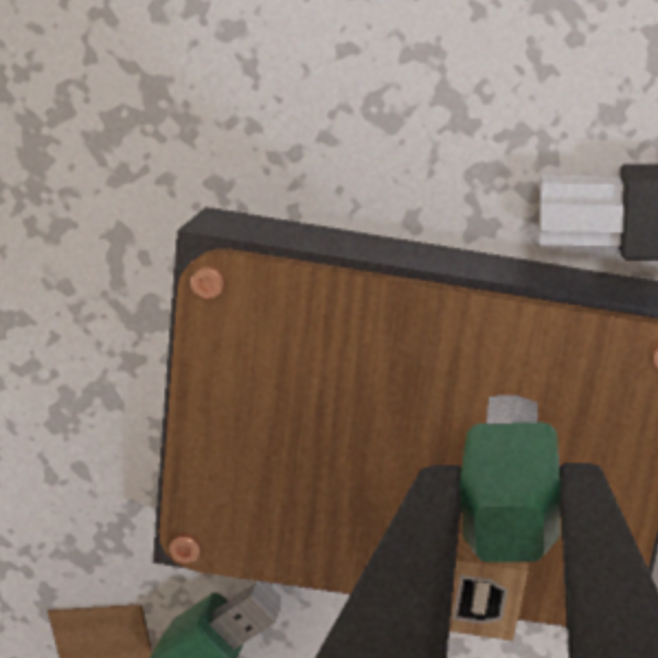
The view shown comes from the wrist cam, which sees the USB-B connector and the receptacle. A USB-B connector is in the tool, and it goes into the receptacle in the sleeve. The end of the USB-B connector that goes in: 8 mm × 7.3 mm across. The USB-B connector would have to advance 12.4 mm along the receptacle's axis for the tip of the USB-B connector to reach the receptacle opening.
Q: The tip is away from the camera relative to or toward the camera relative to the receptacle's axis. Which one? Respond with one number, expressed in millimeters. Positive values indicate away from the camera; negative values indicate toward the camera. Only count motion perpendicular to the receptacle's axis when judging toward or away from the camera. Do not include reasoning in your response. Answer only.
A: -42.7
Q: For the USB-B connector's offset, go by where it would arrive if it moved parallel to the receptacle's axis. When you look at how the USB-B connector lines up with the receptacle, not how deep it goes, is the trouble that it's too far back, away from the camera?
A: No
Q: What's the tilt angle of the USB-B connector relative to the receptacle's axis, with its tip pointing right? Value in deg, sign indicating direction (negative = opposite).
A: 0
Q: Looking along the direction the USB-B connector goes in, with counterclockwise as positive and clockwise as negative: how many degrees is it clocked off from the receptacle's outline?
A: 11°
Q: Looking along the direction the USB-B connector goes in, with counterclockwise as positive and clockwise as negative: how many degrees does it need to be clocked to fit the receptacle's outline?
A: -11°
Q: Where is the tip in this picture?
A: (513, 418)
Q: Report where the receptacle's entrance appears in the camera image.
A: (480, 600)
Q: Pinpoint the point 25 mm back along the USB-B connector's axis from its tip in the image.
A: (510, 512)
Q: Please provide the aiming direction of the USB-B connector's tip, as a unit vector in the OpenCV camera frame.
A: [0.01, -0.30, 0.95]
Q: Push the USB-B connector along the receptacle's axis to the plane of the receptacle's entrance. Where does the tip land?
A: (515, 383)
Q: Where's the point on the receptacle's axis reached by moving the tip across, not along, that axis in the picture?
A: (477, 649)
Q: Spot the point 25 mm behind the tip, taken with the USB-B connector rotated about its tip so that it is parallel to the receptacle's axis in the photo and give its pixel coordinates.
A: (510, 509)
